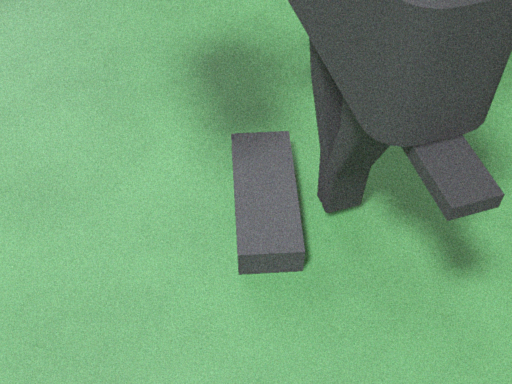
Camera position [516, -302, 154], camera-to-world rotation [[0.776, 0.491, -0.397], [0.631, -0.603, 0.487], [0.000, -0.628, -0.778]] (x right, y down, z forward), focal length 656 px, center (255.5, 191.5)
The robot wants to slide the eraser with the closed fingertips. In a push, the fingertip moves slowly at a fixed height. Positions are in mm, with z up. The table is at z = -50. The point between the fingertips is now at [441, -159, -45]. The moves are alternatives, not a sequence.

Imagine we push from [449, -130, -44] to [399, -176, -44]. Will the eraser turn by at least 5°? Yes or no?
Yes

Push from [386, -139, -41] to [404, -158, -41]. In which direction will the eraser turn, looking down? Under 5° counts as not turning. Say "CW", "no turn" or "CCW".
no turn

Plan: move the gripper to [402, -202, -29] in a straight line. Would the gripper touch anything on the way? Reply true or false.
true

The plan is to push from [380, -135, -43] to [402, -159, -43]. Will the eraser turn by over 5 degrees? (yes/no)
no

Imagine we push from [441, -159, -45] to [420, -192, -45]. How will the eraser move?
It slides, and turns clockwise by about 35° (seen from above).

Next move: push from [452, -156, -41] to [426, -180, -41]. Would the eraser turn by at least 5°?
Yes.

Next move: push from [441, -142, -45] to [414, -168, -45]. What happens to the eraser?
It slides, and turns counterclockwise by about 25° (seen from above).

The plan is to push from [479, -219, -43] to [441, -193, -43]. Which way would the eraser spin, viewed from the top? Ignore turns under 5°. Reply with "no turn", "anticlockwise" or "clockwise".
no turn

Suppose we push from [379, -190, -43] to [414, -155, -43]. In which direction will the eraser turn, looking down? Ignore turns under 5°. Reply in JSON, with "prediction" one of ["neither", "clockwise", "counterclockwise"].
{"prediction": "clockwise"}

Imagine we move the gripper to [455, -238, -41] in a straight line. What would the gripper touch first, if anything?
The eraser
